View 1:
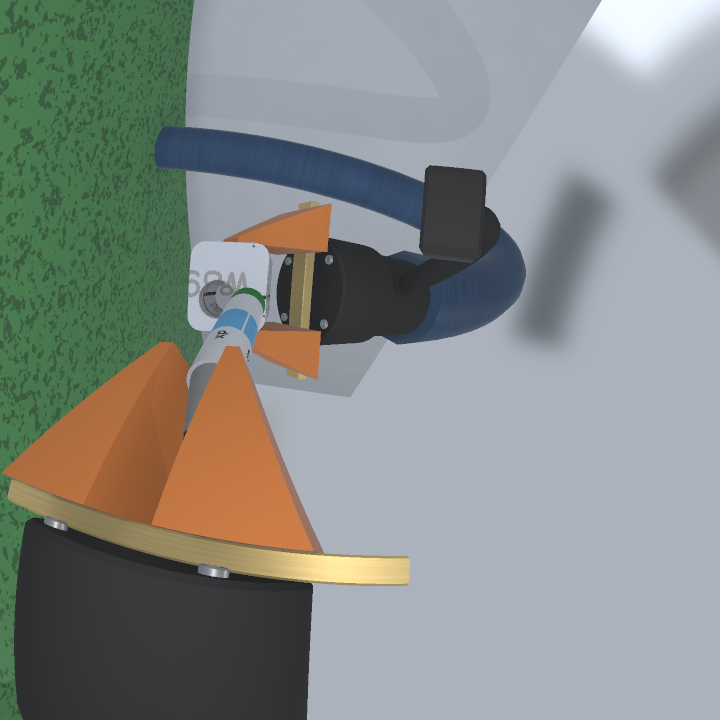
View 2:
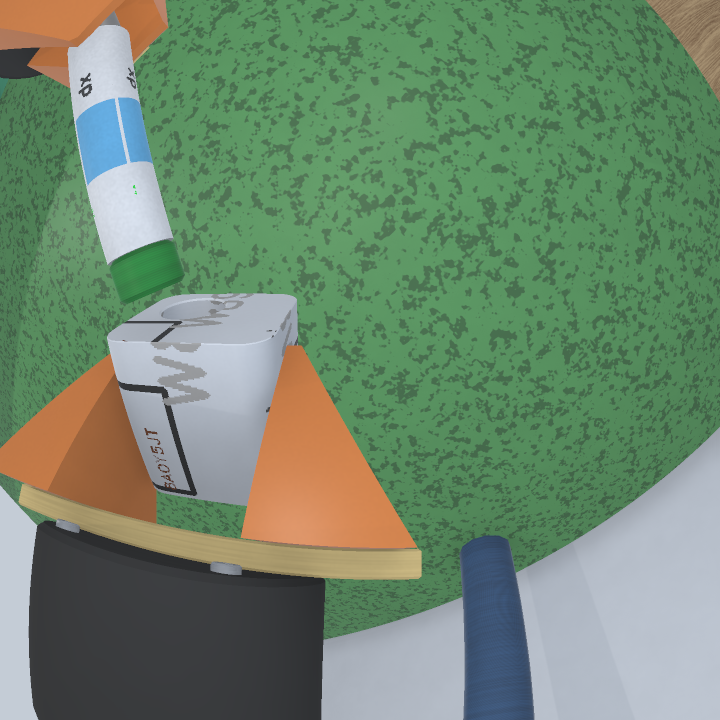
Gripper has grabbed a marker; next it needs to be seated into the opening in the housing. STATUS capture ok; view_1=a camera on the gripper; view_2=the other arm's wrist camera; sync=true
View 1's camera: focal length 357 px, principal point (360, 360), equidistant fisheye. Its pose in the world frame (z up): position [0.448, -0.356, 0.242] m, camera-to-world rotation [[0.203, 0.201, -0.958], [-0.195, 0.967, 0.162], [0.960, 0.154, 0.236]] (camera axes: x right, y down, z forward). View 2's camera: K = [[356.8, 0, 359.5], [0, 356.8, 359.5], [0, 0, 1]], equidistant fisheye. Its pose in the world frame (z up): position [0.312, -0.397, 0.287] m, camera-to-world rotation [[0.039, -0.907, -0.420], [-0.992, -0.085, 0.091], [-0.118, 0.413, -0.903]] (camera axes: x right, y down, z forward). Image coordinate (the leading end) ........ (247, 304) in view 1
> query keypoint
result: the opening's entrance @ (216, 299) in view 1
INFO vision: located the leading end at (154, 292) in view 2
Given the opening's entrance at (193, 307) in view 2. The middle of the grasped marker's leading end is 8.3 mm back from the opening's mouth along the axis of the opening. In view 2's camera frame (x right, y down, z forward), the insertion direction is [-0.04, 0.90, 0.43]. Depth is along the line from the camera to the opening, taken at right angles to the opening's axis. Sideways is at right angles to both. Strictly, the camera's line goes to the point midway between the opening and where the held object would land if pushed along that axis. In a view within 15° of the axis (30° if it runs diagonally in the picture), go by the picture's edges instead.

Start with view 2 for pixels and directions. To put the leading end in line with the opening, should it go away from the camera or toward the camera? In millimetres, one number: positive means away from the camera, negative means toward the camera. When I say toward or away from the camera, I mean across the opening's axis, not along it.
12.6

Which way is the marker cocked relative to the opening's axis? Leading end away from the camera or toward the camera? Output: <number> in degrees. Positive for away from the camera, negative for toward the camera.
-11

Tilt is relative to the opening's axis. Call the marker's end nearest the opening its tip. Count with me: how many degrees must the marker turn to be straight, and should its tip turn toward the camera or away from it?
11 degrees, away from the camera.

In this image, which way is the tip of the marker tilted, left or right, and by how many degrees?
Right, 13 degrees

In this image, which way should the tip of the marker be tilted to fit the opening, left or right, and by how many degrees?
Left, 13 degrees
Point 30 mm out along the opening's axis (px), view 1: (201, 302)
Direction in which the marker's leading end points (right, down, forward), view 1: [-0.13, -0.47, 0.87]
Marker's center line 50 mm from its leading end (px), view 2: (103, 88)
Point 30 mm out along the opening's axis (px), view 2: (185, 188)
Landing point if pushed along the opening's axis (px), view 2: (159, 329)
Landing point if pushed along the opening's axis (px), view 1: (249, 303)
